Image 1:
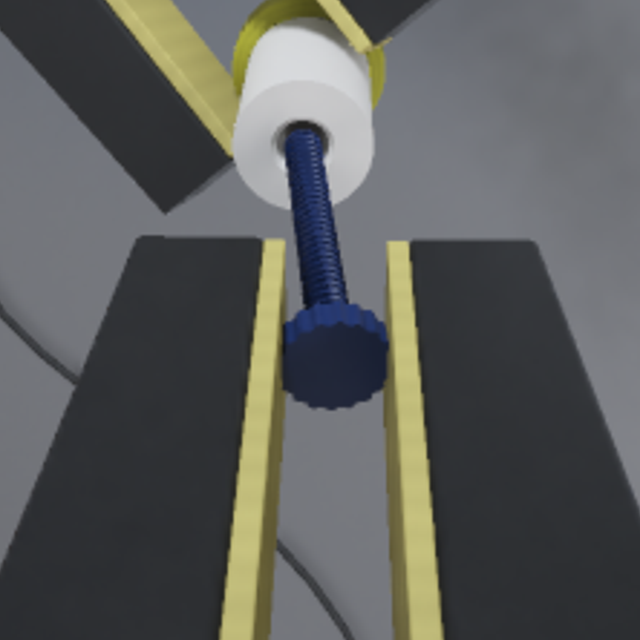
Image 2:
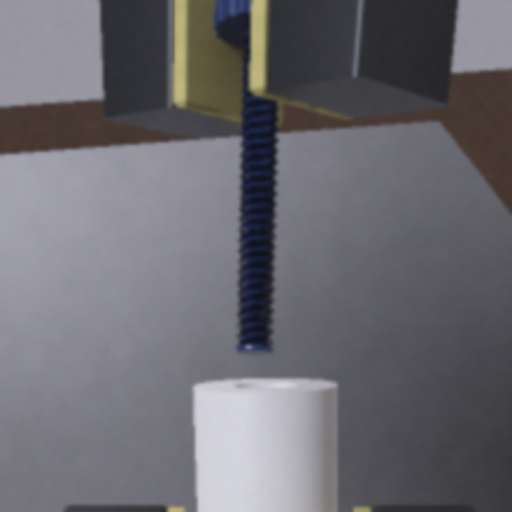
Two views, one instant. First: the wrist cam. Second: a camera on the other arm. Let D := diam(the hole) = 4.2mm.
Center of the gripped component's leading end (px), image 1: (302, 145)
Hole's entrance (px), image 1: (302, 147)
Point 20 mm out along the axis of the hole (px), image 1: (294, 258)
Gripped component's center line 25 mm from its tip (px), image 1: (333, 357)
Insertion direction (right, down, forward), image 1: [0.01, -0.44, 0.90]
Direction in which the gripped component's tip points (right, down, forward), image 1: [-0.09, -0.59, 0.80]
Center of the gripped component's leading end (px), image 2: (254, 352)
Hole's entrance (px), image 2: (265, 385)
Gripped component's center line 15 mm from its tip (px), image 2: (259, 152)
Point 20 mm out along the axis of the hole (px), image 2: (261, 109)
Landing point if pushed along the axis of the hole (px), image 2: (255, 386)
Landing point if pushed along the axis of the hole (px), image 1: (303, 133)
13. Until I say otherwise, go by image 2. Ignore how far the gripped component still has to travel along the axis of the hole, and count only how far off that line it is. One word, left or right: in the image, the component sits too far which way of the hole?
left
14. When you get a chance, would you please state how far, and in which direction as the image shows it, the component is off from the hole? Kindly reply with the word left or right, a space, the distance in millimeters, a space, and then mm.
left 0.8 mm
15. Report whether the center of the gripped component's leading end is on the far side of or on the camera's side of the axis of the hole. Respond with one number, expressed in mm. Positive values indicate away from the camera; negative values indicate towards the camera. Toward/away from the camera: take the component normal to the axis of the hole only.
-0.8
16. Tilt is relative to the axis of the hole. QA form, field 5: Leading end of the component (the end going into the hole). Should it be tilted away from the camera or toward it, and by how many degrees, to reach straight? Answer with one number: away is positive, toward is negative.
12°
